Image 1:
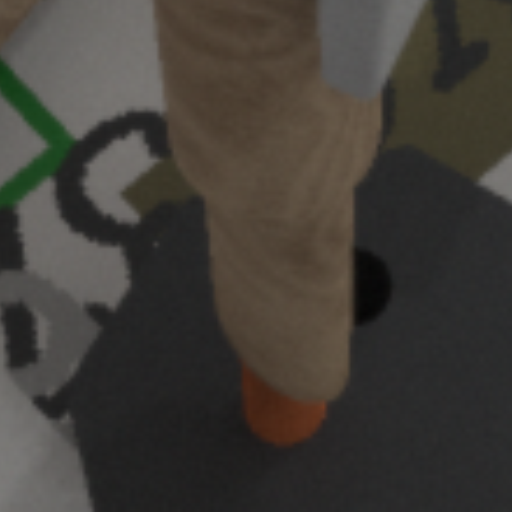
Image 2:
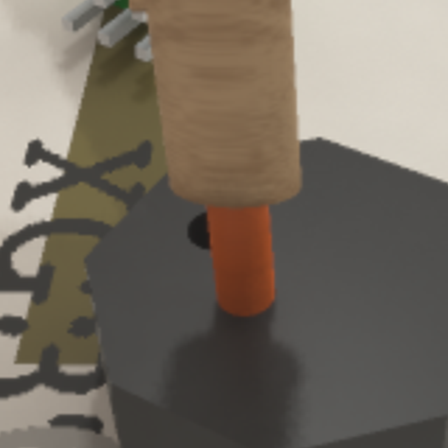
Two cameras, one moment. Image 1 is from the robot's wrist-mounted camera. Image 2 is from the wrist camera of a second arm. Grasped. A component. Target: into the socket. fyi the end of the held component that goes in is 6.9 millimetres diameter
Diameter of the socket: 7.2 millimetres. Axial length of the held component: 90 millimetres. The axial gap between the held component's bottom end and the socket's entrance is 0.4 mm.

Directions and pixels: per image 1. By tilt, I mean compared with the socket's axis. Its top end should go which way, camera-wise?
Toward the camera.
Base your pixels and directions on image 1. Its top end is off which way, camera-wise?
Away from the camera.
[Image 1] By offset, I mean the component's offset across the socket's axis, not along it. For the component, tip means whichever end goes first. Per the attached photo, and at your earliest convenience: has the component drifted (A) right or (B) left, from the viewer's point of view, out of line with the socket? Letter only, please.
B
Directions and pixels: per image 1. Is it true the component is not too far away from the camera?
Yes
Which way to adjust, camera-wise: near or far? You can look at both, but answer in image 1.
Far.
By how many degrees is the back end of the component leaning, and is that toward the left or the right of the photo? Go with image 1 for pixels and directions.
2°, toward the right.
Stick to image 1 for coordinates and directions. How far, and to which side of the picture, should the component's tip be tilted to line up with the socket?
2° to the right
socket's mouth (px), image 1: (351, 286)
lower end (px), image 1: (284, 408)
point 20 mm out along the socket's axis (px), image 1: (347, 200)
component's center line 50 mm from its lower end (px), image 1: (274, 131)
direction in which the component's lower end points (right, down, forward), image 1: [0.00, 0.25, 0.97]
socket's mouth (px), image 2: (215, 230)
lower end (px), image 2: (246, 296)
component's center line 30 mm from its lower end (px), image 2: (225, 83)
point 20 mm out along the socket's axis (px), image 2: (207, 104)
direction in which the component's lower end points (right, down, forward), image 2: [0.04, 0.78, 0.62]
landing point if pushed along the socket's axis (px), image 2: (246, 299)
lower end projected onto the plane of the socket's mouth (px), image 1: (284, 409)
